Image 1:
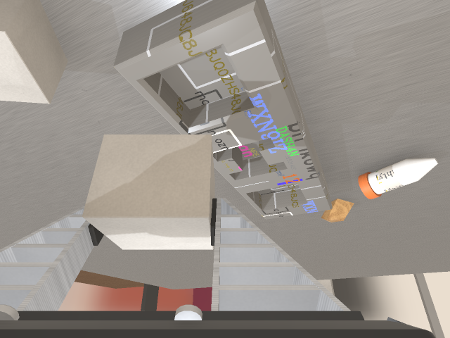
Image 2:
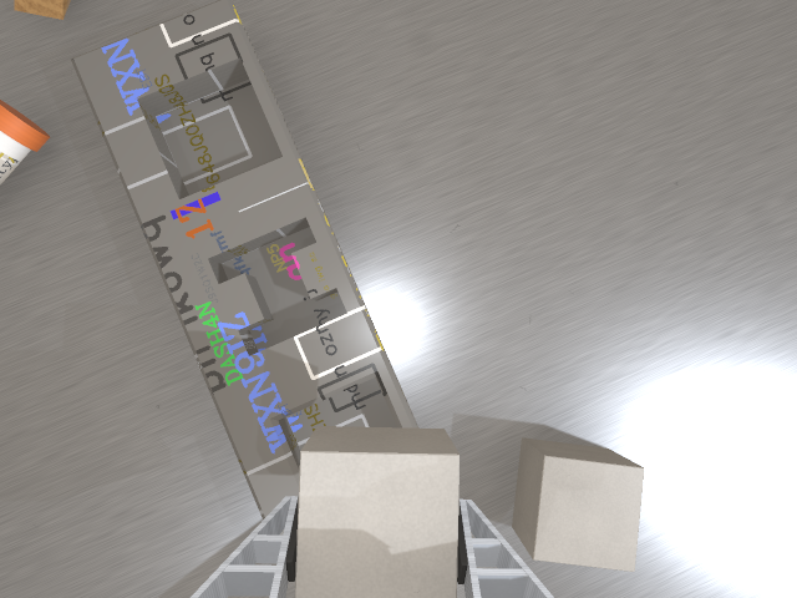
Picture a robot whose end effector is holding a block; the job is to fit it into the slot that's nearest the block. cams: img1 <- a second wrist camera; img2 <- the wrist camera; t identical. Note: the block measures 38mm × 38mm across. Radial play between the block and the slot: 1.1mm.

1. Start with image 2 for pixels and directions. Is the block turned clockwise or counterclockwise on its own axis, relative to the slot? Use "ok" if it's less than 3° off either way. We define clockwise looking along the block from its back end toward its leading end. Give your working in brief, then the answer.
Across its leading end, its midline runs from (315, 490) to (442, 493)
Matched to the slot, that would run from (320, 518) to (437, 465)
So it's rolled about 25° clockwise
Answer: Clockwise
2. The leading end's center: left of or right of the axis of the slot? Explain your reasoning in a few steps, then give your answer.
Leading end at (379, 491), slot at (347, 448)
Gap along the axis ≈ 39.3 mm
Pushed straight in, it lands at (380, 457)
Its miss has a component of 32.9 px right
Scale that way ≈ 2.66 px/mm
Offset = 32.9 / 2.66 = 12.4 mm
Answer: Right
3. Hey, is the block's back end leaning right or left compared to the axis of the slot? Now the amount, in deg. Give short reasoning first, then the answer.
Leading end at (379, 491)
30 mm back along its center line: (378, 533)
If it were straight, that would be at (378, 533)
The difference has a component of 0.0 px right
At about 4.22 px/mm, that's 0.0 / 4.22 = 0.0 mm
Its back end leans asin(0.0 / 30) = 0° that way
Answer: 0°
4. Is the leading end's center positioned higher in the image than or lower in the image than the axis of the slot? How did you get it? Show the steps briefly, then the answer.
Leading end at (379, 491), slot at (347, 448)
Gap along the axis ≈ 39.3 mm
Pushed straight in, it lands at (380, 457)
Its miss has a component of 8.9 px down in the image
Scale that way ≈ 2.7 px/mm
Offset = 8.9 / 2.7 = 3.3 mm
Answer: Lower
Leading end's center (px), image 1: (167, 162)
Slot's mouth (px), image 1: (202, 96)
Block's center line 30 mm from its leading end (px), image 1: (158, 233)
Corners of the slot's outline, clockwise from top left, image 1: (142, 81), (220, 49), (254, 110), (188, 130)
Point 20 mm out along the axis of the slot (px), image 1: (200, 129)
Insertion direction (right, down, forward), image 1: [0.00, -0.86, 0.50]
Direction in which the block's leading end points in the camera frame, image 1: [0.00, -0.86, 0.50]
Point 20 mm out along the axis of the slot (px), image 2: (343, 463)
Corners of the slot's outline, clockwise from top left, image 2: (276, 421), (375, 377), (417, 476), (319, 521)
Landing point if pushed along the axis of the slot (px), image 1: (175, 92)
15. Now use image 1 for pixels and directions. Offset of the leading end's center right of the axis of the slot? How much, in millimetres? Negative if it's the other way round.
-12.8
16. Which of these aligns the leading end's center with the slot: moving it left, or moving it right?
Right
